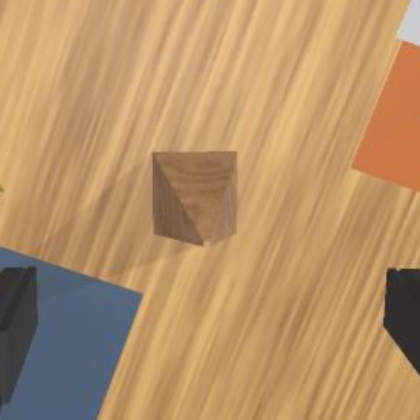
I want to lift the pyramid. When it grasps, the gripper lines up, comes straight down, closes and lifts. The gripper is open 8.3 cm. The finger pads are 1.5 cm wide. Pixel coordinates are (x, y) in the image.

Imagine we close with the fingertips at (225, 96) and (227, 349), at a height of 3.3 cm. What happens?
It's held firmly, and lifts cleanly.
